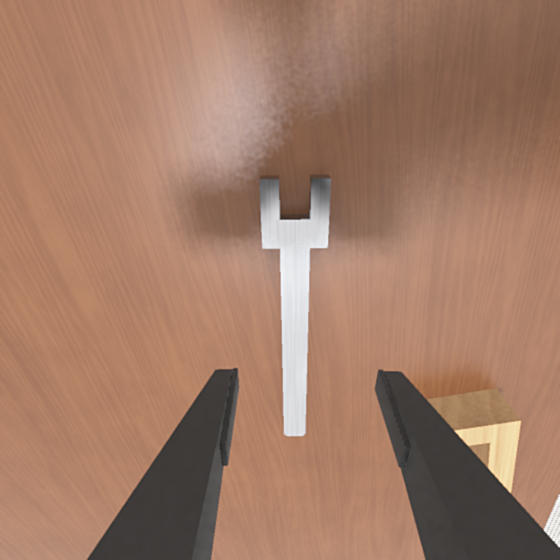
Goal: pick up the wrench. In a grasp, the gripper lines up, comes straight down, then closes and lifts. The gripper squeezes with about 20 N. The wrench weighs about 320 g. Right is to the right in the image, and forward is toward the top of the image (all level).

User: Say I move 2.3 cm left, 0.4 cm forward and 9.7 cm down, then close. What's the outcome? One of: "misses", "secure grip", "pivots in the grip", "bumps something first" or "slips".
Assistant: bumps something first

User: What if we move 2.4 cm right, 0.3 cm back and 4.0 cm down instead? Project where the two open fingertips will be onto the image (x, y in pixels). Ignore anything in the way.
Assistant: (301, 318) and (407, 320)

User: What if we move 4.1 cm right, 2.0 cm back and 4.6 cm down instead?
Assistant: (333, 339) and (431, 340)
